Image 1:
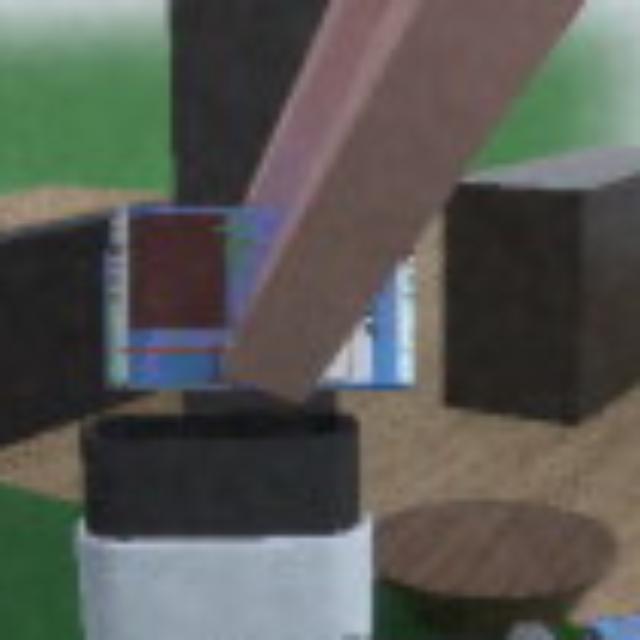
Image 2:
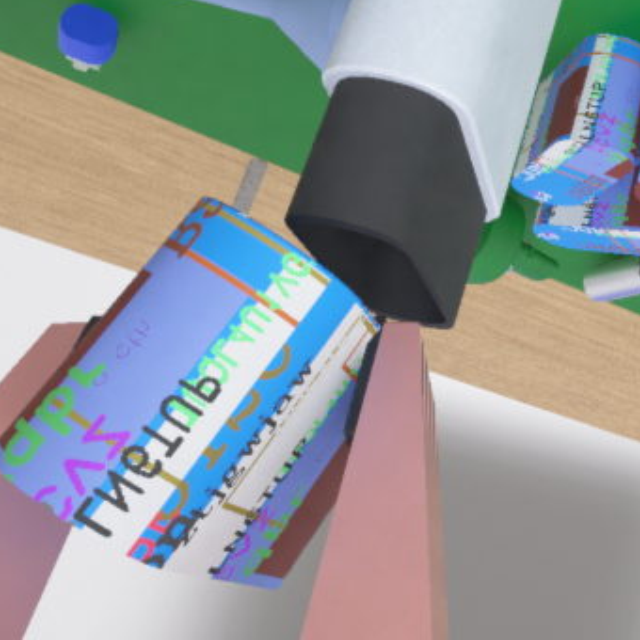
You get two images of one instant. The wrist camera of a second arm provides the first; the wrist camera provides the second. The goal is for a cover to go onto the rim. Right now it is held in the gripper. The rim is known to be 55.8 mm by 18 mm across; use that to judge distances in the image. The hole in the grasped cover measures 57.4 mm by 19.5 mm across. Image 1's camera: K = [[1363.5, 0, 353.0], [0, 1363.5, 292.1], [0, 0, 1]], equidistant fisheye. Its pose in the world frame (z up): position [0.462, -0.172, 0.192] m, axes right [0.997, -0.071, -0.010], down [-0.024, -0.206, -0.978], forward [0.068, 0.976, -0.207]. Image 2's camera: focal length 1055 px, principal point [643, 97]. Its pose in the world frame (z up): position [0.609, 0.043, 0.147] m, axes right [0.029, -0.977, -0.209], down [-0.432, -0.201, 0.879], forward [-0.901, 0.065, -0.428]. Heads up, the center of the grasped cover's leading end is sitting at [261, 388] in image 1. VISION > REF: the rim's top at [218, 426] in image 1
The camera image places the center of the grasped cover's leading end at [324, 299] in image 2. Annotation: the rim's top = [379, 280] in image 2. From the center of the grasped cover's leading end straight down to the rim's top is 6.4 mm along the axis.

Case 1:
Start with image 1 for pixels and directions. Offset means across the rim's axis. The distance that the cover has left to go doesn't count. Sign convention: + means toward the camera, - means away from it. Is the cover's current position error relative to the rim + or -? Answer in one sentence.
The error is -.
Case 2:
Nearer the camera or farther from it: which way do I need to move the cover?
Nearer the camera.
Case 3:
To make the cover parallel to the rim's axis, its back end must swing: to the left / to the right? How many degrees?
Left, 2°
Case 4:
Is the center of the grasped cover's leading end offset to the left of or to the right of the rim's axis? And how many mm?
Right, 8.9 mm
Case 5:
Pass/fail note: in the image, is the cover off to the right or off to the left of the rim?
Off to the right
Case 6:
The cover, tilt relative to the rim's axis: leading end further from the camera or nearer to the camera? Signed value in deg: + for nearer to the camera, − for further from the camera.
18
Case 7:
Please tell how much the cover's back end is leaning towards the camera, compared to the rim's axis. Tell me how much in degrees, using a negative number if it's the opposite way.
-18
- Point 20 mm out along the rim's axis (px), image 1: [215, 328]
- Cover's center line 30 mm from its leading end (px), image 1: [261, 240]
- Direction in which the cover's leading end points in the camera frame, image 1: [0.01, 0.99, -0.11]
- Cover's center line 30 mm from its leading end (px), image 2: [179, 493]
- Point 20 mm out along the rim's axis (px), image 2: [334, 413]
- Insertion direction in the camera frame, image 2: [0.21, -0.88, 0.43]
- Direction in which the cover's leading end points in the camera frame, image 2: [0.50, -0.76, 0.41]
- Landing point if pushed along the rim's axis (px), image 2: [339, 257]
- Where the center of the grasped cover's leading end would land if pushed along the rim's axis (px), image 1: [262, 419]
